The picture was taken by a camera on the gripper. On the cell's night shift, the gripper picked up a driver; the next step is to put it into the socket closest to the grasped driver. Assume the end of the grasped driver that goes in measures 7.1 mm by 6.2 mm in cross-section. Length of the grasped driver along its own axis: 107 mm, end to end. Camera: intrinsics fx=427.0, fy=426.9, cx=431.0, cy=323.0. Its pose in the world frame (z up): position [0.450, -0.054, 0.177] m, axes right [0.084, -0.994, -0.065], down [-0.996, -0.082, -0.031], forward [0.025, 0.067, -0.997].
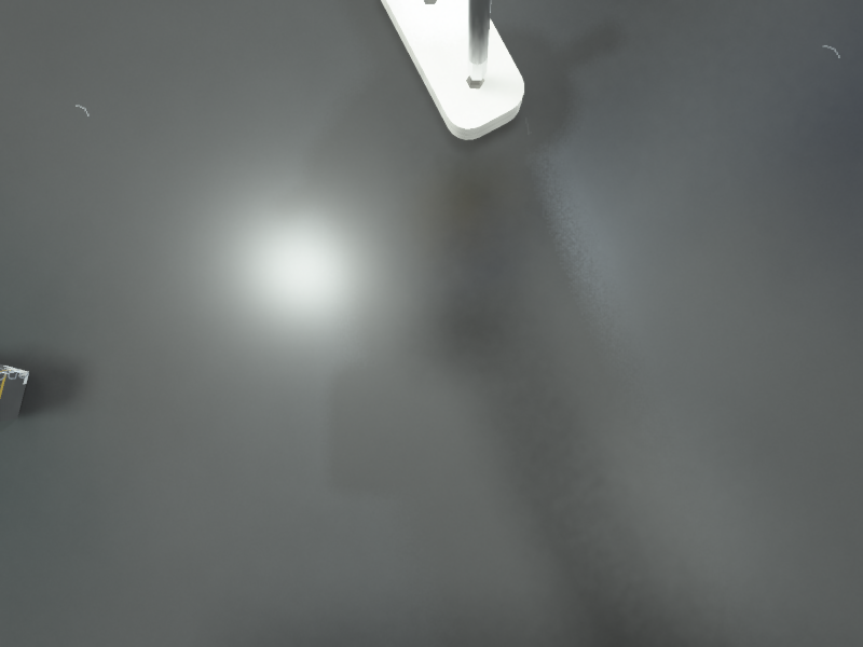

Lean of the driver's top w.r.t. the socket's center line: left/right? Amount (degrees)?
left, 1.4 deg

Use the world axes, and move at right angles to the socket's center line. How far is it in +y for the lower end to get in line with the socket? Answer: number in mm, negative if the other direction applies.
0.6

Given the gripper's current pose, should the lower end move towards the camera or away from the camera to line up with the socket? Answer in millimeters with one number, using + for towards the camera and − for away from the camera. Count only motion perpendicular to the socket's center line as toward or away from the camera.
-0.9

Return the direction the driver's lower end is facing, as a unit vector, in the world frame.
[-0.03, -0.03, -1.00]

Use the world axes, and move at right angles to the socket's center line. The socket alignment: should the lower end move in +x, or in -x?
+x

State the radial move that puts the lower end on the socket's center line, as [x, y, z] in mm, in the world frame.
[0.9, 0.6, 0.0]

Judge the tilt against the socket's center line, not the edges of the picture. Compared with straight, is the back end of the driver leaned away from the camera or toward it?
Away from the camera

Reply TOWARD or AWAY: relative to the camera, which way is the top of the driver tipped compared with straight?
AWAY
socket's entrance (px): [475, 80]
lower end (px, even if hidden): [477, 72]
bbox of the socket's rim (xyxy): [466, 72, 484, 88]

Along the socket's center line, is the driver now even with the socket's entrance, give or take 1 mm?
no
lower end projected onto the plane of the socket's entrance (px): [476, 83]
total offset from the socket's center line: 1.1 mm
